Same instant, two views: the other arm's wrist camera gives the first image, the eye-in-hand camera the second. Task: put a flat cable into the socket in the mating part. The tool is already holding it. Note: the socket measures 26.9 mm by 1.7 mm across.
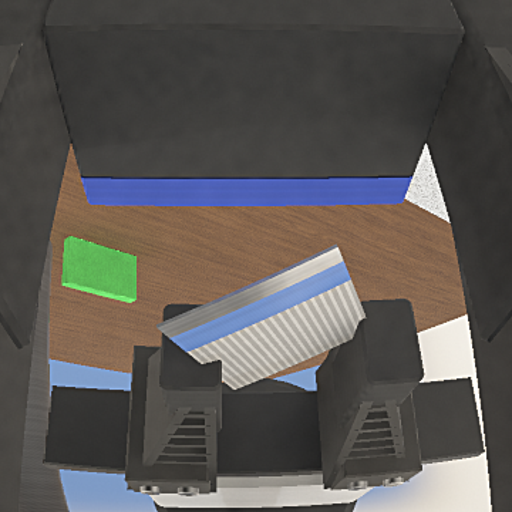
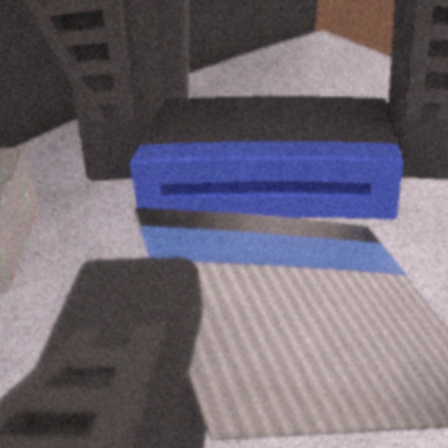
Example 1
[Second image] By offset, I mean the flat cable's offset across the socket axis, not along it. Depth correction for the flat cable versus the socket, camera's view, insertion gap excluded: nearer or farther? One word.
farther
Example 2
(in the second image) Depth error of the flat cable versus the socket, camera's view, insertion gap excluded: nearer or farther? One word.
nearer
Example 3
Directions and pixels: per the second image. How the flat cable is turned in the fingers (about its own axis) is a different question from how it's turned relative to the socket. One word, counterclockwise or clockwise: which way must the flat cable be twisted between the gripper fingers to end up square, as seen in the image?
counterclockwise
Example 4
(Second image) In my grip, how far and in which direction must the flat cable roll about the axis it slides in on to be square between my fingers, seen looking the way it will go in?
17° counterclockwise
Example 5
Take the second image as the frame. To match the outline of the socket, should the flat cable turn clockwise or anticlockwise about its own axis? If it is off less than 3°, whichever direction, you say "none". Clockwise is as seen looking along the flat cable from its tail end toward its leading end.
Anticlockwise
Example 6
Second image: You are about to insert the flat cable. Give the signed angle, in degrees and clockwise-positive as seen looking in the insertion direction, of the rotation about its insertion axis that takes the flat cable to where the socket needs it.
-16°
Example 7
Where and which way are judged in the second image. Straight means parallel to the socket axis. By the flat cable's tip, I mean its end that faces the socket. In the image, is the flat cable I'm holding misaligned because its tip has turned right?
No
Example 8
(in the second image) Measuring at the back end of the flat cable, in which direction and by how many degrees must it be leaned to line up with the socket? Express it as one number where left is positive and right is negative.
+20°
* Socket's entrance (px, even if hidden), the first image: [246, 174]
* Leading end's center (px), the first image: [245, 288]
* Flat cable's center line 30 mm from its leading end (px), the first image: [300, 358]
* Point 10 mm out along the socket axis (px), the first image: [243, 224]
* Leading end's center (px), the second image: [258, 217]
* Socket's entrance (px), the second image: [265, 188]
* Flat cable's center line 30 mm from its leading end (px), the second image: [377, 417]
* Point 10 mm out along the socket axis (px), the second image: [260, 227]
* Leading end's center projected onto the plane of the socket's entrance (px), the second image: [267, 151]
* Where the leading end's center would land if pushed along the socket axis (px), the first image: [251, 214]
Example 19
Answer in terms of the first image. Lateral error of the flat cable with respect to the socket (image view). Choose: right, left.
Right
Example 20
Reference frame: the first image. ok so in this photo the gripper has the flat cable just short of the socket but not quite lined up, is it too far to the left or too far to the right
too far to the right
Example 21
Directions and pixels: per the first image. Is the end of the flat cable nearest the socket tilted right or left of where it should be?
left
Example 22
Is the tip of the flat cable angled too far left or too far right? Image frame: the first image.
Too far left
